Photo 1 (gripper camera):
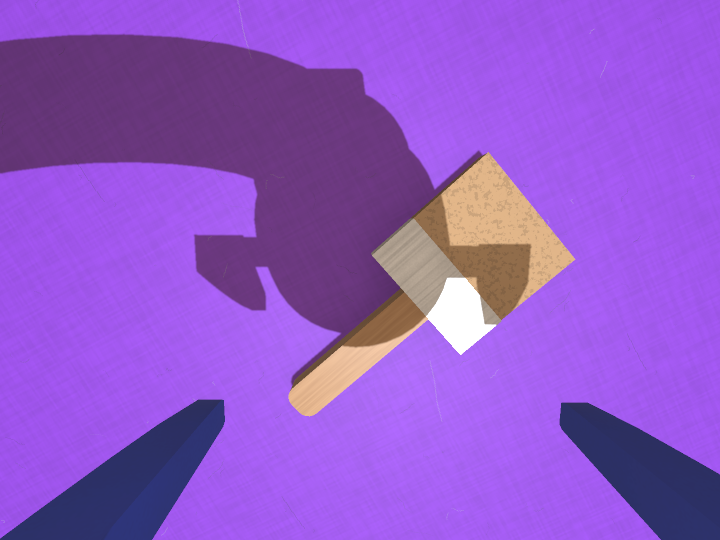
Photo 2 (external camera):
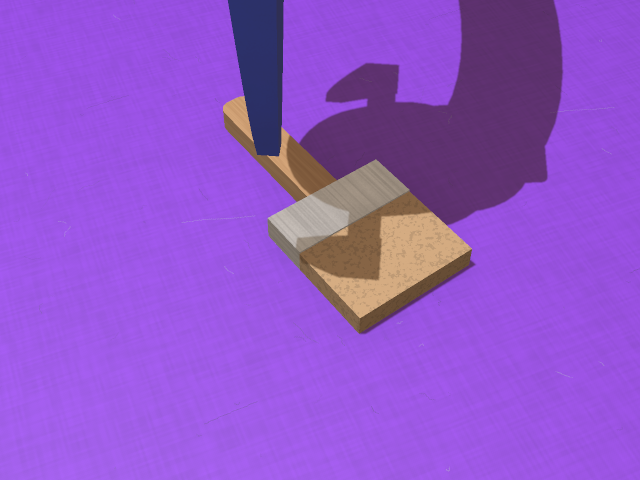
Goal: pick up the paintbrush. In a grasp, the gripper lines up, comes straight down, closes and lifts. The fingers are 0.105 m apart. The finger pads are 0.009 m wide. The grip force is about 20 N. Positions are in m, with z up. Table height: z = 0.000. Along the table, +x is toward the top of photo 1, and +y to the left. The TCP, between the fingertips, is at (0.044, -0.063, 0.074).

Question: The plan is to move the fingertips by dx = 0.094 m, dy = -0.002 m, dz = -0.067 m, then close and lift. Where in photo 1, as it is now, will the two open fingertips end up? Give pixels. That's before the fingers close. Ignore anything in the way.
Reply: (275, 145) and (498, 146)

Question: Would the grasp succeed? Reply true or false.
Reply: false
